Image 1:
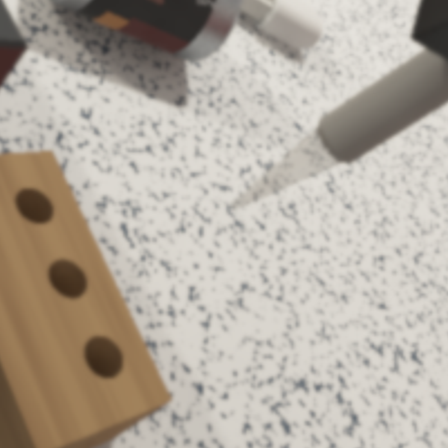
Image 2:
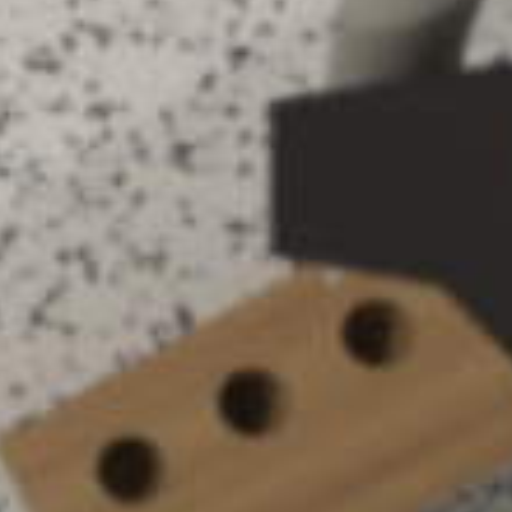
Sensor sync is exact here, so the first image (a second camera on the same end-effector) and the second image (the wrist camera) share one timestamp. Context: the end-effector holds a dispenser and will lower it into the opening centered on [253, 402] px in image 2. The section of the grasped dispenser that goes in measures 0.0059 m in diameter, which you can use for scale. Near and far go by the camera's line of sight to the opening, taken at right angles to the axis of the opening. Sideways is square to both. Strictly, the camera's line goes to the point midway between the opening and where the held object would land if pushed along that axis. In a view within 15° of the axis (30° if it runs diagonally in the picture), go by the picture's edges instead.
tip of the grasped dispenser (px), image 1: [232, 207]
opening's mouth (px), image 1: [68, 278]
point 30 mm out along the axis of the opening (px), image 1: [172, 177]
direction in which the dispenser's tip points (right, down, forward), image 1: [-0.76, 0.52, 0.39]
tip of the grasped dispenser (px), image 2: [334, 280]
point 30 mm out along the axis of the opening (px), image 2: [315, 399]
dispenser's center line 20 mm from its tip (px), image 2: [359, 187]
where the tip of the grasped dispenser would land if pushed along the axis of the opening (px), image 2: [267, 305]
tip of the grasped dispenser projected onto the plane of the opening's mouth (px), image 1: [120, 303]
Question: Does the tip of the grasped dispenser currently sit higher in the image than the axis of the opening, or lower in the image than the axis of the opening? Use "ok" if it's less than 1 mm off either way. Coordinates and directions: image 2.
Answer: higher
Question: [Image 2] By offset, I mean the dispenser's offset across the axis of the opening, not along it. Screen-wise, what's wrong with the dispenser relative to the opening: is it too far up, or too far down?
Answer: It's too far up on the screen.
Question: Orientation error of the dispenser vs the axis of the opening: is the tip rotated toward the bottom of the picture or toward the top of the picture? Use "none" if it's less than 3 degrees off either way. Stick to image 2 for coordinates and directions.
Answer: down
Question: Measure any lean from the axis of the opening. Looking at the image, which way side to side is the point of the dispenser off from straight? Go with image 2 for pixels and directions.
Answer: Right
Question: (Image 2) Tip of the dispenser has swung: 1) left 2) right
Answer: 2
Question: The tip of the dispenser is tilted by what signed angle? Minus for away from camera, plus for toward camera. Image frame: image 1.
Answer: +15°
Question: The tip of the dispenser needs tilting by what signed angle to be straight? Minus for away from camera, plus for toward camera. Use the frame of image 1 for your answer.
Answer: -15°
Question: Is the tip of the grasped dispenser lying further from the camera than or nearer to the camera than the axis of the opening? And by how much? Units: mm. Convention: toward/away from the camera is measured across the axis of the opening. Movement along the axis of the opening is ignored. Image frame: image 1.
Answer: 5 mm further
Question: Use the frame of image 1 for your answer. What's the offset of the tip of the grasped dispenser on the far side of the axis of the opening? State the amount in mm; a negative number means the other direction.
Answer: 5
